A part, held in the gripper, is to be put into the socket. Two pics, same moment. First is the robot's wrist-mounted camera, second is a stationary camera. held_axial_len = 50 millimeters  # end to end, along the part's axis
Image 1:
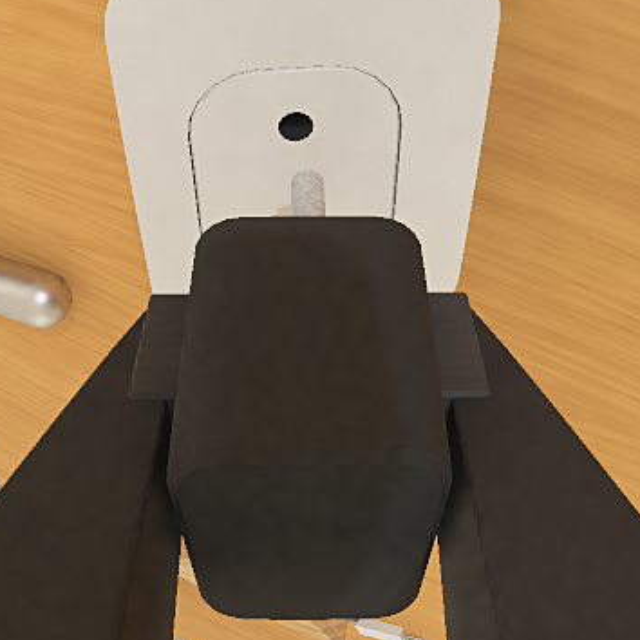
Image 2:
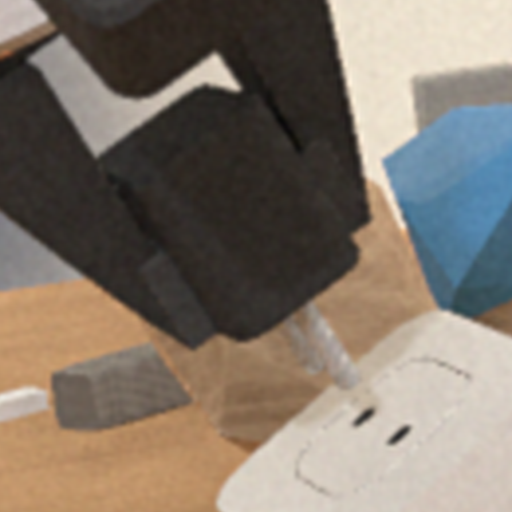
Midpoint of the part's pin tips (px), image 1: (308, 233)
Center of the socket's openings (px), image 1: (296, 178)
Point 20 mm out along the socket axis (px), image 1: (309, 269)
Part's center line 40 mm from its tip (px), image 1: (309, 479)
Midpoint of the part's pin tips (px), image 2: (335, 376)
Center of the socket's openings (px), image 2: (381, 426)
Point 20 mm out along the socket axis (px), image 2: (309, 337)
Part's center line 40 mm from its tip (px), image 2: (202, 179)
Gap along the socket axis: 12 mm
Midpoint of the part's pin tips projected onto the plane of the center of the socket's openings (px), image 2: (376, 427)
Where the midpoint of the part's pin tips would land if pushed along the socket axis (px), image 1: (300, 183)

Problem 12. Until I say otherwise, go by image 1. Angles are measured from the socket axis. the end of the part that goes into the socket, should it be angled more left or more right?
left

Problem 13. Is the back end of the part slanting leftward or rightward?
It slants leftward.

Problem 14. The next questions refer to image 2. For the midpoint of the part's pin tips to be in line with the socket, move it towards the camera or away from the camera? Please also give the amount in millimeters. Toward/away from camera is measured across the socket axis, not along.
Towards, 1 mm

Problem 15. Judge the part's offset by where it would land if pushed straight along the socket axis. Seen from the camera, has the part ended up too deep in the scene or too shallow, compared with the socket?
Too deep

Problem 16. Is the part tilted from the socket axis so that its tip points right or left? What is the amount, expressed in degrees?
Left, 5 deg
